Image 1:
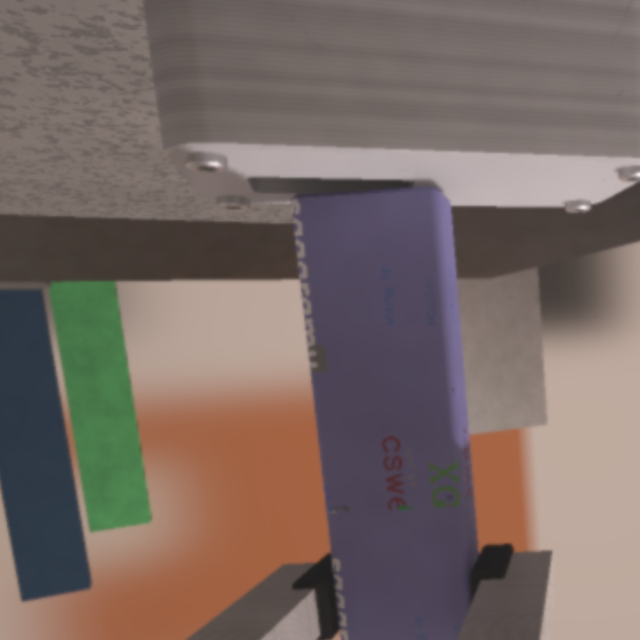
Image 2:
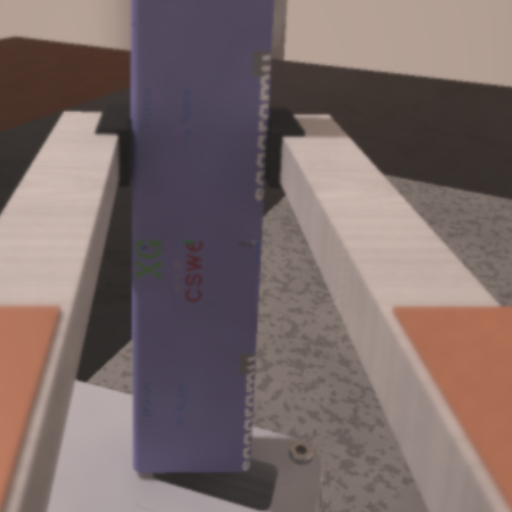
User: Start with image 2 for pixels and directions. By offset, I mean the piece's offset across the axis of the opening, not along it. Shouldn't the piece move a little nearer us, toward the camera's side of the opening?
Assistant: Yes
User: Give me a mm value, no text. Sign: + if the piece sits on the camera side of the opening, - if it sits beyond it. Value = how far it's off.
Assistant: -3.9
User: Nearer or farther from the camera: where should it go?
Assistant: nearer
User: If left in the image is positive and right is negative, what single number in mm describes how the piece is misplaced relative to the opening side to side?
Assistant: +5.8 mm
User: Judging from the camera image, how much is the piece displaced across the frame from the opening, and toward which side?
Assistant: 5.8 mm toward the left
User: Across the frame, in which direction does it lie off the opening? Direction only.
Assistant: left
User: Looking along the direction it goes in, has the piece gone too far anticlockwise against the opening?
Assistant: Yes
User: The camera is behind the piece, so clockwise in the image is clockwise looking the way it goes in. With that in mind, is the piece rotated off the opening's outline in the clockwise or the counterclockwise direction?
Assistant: It's rotated off in the counterclockwise direction.
